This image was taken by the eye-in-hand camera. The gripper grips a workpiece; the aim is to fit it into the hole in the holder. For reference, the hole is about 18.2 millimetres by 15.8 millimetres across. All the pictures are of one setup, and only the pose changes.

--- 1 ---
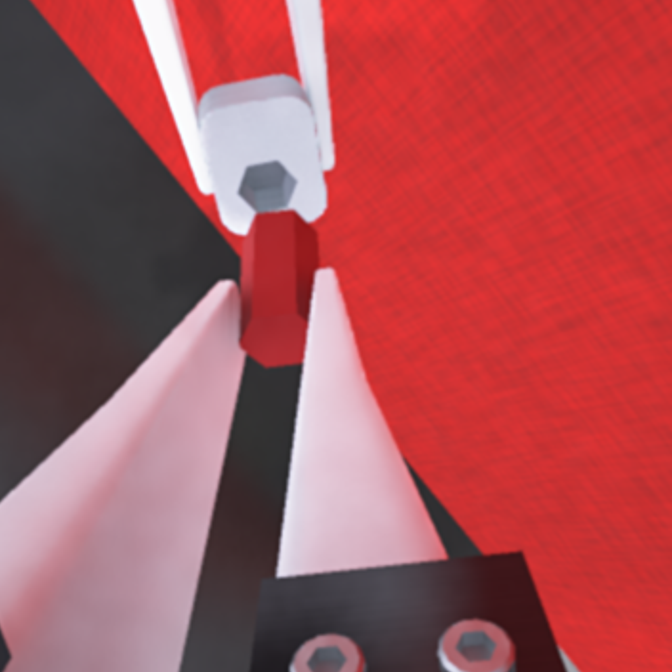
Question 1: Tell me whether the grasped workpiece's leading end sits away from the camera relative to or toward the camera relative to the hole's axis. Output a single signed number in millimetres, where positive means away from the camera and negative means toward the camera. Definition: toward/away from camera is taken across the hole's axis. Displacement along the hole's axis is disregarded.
-8
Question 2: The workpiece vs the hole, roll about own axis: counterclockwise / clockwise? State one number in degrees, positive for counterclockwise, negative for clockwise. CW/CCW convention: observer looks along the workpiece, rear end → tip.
0
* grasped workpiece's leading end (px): (280, 236)
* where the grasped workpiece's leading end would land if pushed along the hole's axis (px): (264, 161)
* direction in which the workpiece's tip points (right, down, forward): [-0.06, -0.72, 0.69]

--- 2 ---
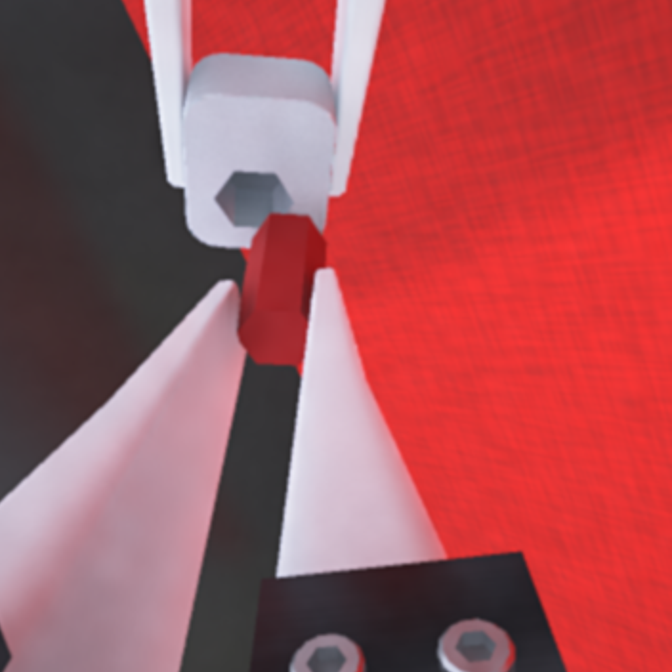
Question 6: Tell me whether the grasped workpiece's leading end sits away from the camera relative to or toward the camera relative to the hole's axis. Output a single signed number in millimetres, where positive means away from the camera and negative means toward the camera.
11
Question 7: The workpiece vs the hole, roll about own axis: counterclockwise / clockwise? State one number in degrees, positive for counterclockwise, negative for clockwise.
4
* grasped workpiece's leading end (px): (289, 240)
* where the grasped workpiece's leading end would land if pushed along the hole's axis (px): (289, 237)
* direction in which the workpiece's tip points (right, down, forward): [0.02, -0.68, 0.73]

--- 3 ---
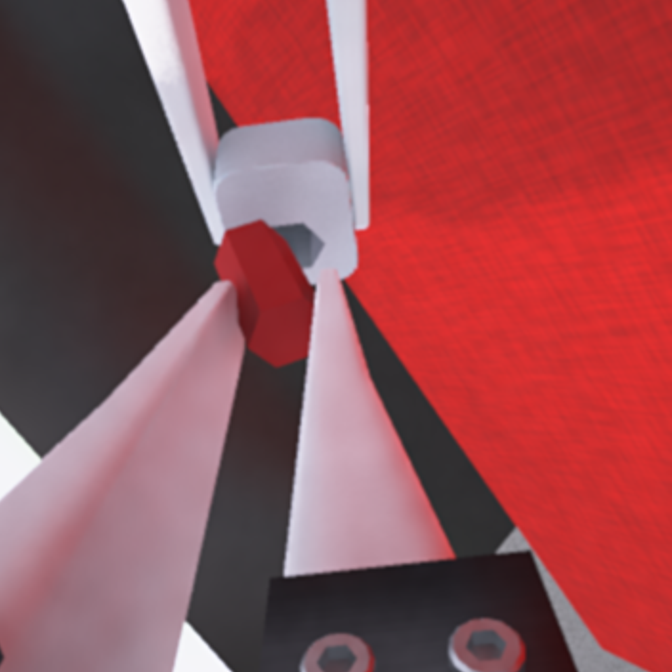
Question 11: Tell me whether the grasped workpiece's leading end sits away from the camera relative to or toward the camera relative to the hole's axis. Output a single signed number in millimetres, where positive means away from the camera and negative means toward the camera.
-6
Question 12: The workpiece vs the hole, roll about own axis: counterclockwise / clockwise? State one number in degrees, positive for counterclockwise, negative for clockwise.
0
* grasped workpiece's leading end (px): (250, 251)
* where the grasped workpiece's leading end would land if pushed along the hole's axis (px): (251, 228)
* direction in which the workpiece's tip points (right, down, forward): [-0.34, -0.57, 0.75]
